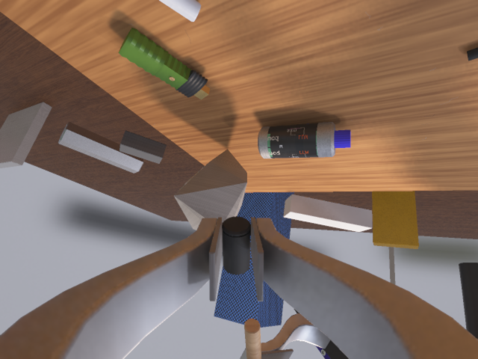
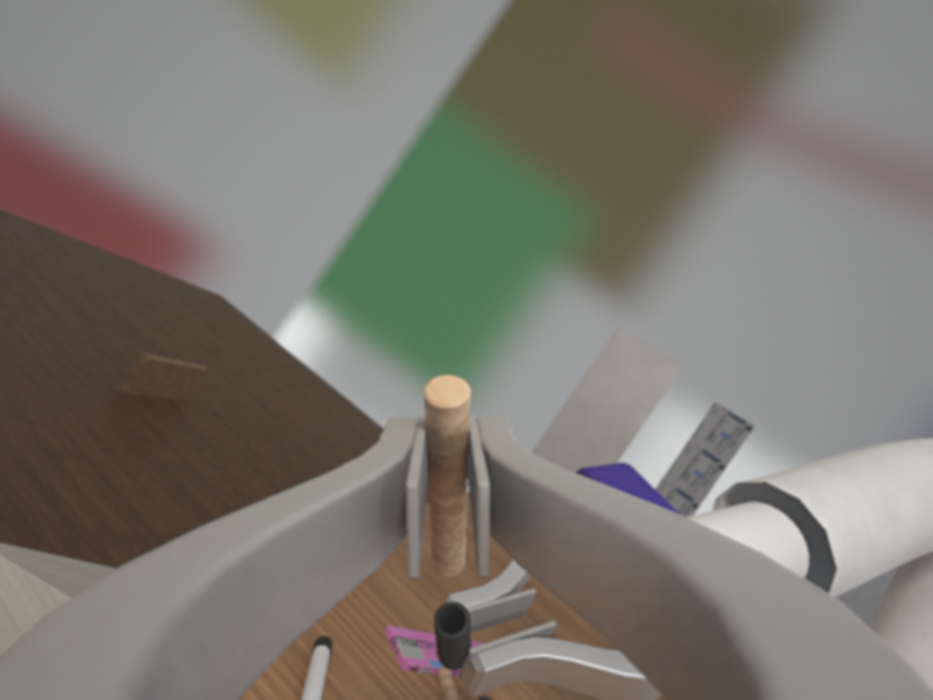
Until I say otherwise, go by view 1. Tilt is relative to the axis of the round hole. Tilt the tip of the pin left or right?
Right

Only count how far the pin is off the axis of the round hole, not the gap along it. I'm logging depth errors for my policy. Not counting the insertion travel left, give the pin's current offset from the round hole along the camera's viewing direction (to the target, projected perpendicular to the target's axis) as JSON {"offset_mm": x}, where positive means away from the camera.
{"offset_mm": 3.7}

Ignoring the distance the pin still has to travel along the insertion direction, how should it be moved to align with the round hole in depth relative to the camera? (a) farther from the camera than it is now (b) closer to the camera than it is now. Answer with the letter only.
b

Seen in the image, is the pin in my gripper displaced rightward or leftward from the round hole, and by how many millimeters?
Rightward, 8.9 mm

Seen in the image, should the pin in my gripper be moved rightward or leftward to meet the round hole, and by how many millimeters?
Leftward, 8.9 mm

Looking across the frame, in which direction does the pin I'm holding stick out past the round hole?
To the right.
